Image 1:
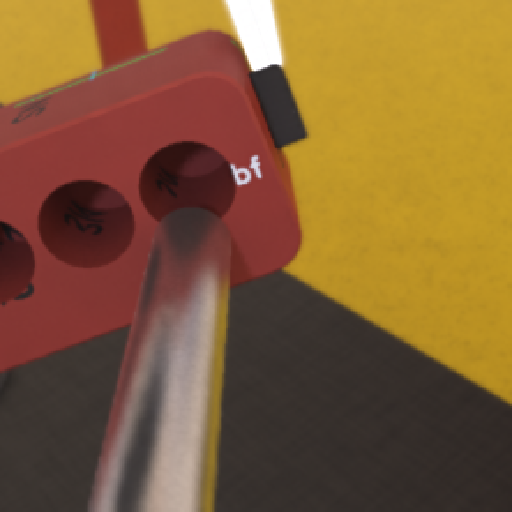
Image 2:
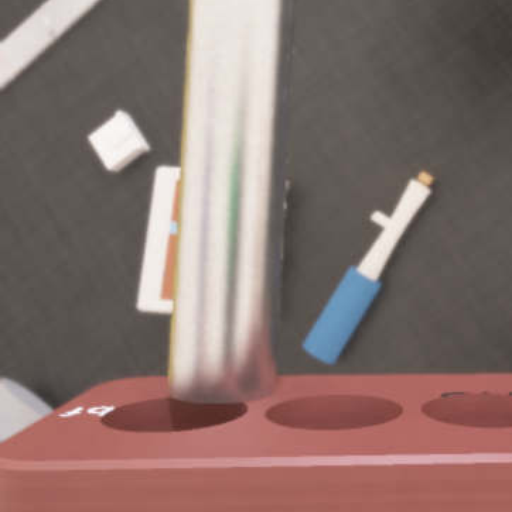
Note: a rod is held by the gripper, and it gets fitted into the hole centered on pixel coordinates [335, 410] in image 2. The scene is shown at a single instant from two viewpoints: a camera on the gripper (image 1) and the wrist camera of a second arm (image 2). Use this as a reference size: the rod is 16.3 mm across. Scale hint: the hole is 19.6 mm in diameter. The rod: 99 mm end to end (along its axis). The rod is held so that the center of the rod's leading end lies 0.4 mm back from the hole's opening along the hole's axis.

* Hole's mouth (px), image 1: (86, 224)
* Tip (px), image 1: (192, 243)
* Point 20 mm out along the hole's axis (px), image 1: (71, 270)
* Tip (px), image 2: (222, 389)
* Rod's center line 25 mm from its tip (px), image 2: (231, 230)
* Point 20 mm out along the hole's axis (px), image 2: (337, 270)
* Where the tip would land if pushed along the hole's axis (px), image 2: (222, 392)
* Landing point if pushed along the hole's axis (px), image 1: (192, 242)

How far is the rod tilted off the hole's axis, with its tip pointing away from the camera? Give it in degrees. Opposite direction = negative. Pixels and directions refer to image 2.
1

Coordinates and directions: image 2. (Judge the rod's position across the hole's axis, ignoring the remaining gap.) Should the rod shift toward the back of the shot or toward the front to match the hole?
Toward the front

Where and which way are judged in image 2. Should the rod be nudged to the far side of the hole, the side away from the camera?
No

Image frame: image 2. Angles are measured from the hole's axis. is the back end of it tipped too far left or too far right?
right

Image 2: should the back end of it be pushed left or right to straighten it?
left
